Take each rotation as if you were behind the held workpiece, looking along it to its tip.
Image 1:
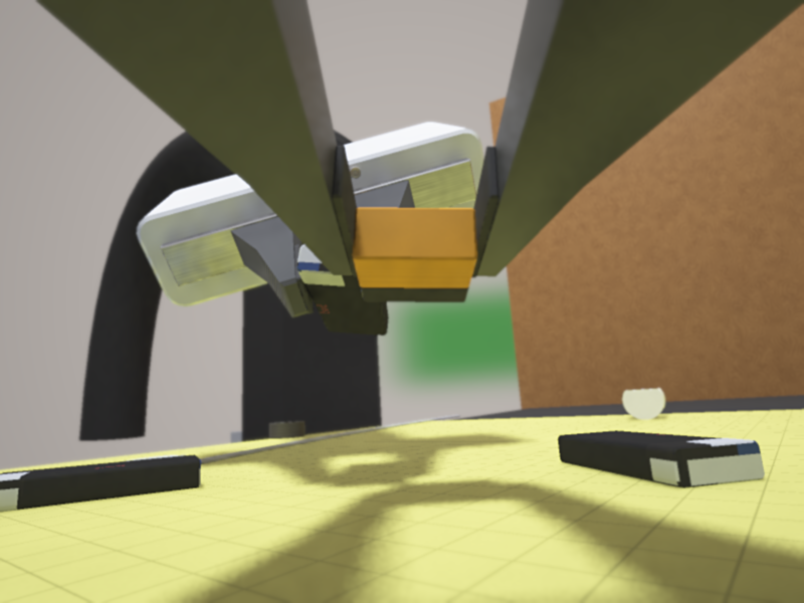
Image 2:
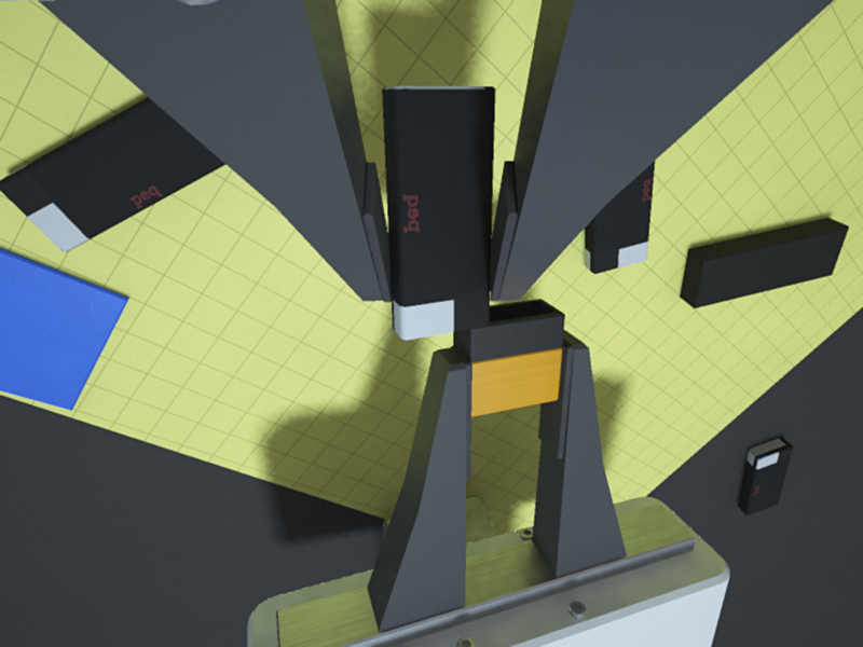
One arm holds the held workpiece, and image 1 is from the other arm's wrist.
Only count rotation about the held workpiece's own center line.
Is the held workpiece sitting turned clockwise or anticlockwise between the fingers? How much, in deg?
anticlockwise, 23°

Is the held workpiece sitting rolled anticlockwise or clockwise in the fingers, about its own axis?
anticlockwise
